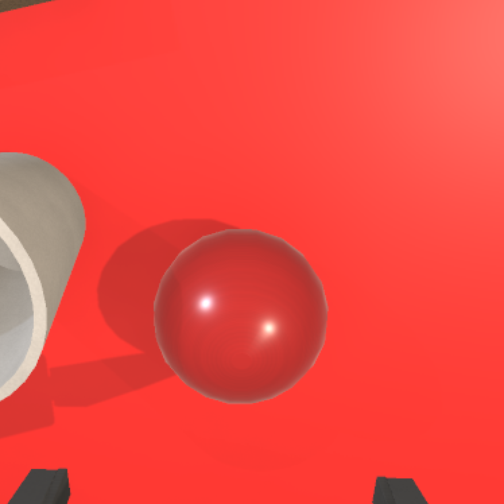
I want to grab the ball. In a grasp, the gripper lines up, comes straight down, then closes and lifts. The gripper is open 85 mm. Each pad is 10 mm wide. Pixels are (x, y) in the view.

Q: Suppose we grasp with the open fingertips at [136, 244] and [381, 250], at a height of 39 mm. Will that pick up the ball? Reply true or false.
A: false
